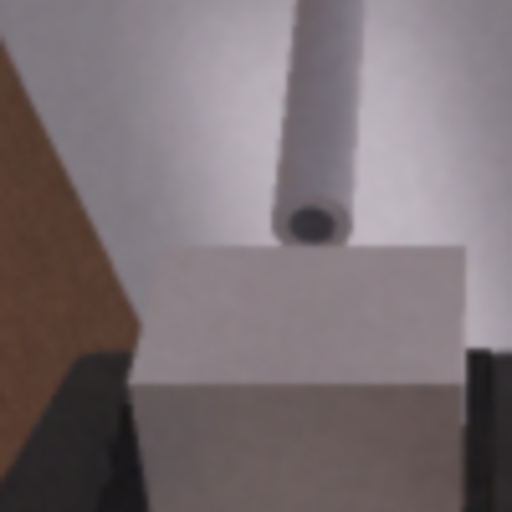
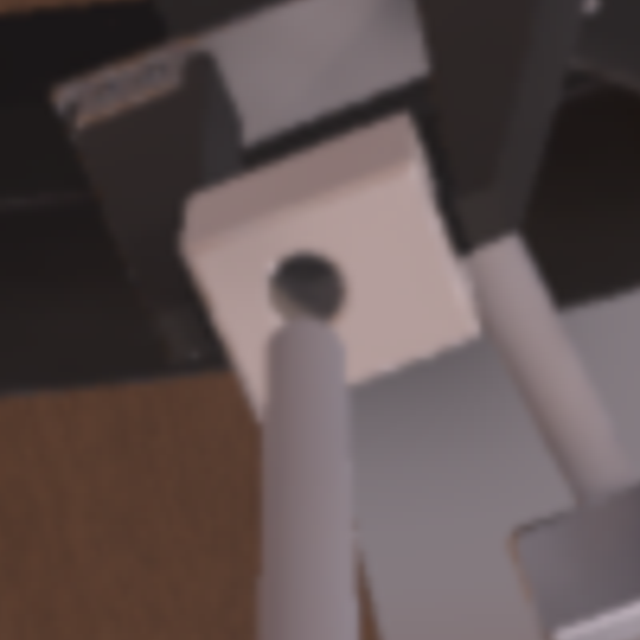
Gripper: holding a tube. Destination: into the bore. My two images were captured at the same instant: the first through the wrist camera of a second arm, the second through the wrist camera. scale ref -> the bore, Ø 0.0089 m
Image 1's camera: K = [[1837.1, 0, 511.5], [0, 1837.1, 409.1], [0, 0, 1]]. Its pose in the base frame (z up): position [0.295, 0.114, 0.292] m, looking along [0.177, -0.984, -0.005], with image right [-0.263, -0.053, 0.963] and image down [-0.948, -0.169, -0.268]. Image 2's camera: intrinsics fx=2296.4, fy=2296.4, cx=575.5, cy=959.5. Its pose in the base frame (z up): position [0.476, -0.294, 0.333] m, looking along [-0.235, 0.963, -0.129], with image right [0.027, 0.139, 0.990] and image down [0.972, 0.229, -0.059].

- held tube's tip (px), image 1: [311, 225]
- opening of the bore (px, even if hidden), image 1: [295, 344]
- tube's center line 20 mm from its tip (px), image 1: [321, 117]
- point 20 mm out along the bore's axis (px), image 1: [312, 229]
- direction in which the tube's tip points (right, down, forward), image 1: [0.02, 0.69, -0.72]
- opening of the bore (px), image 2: [305, 293]
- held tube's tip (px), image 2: [305, 356]
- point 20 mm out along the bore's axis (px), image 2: [305, 353]
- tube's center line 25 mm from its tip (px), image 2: [306, 462]
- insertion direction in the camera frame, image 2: [-0.10, -0.56, 0.82]
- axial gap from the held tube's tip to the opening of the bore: 21 mm
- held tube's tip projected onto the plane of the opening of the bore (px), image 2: [305, 293]
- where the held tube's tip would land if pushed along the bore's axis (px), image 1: [294, 344]
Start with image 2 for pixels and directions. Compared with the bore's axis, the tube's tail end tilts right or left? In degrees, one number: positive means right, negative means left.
0
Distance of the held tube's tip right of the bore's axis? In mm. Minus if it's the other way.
0
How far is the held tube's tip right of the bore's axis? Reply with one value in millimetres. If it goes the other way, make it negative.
0
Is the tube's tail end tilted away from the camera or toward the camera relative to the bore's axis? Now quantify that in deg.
away, 4°
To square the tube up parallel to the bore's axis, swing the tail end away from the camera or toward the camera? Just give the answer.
toward
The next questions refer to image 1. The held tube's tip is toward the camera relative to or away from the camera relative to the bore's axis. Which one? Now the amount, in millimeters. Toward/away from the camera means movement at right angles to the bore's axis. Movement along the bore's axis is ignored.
0 mm
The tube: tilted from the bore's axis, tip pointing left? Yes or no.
no
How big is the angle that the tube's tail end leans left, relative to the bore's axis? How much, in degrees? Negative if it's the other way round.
2
